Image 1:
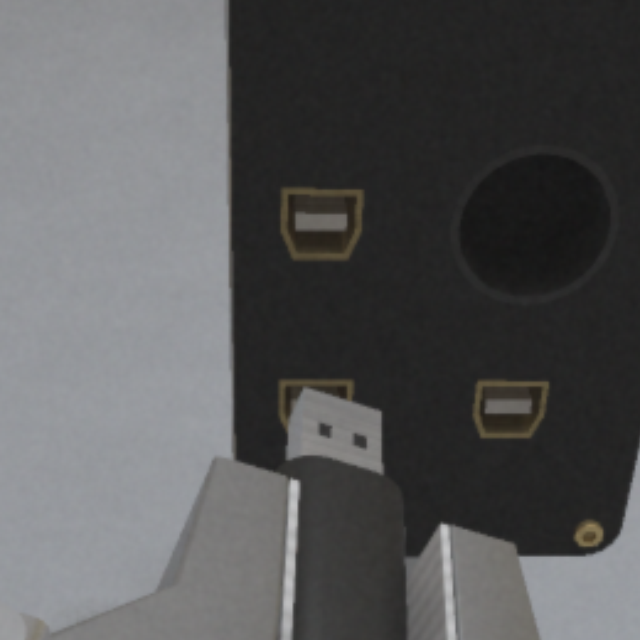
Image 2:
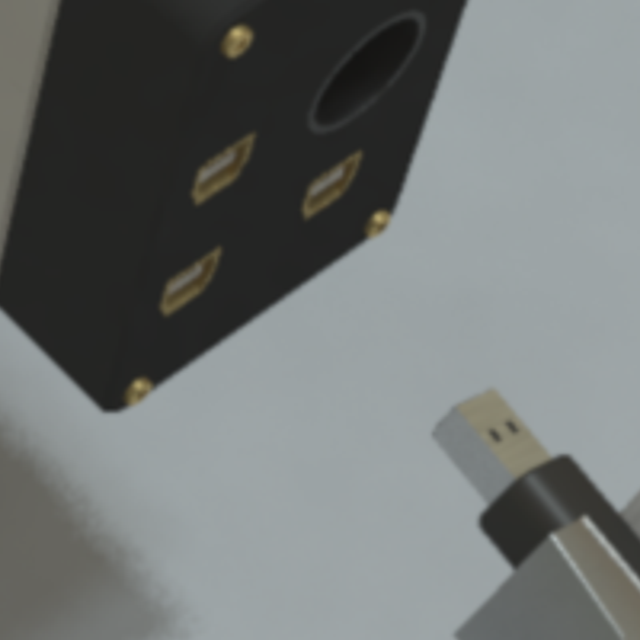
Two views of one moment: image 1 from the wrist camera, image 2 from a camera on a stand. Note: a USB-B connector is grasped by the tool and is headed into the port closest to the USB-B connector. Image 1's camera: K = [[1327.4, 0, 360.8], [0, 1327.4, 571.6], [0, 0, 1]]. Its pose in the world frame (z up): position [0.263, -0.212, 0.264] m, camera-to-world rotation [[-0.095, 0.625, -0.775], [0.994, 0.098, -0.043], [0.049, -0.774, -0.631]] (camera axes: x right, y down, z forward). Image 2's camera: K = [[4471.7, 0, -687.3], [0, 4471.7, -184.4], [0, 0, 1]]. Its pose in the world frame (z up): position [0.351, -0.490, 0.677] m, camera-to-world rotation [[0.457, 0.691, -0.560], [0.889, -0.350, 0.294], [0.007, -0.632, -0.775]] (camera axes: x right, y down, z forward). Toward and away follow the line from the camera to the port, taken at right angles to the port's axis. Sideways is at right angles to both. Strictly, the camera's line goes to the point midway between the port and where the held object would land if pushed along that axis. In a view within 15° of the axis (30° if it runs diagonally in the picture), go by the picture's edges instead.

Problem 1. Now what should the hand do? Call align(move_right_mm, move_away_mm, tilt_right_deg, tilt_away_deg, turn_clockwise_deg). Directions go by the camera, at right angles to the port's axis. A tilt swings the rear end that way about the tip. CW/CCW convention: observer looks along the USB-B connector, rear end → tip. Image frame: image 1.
align(1.4, -0.4, 5, -7, -19)
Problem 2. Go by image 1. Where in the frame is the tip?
(329, 424)
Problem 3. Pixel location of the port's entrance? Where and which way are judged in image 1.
(321, 224)
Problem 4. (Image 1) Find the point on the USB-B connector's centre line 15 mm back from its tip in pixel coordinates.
(326, 531)
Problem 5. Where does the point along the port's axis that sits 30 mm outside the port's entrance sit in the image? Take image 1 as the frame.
(335, 345)
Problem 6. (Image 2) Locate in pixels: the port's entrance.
(221, 171)
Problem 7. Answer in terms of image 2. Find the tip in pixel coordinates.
(458, 412)
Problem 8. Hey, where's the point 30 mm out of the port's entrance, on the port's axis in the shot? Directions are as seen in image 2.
(385, 326)
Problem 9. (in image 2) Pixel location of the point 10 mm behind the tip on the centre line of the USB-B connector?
(510, 474)
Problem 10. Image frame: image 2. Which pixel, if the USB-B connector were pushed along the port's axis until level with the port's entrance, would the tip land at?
(212, 179)
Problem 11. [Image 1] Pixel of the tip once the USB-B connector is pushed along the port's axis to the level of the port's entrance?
(310, 229)
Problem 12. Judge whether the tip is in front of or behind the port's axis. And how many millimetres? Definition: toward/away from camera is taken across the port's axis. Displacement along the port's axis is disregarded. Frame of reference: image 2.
0 mm
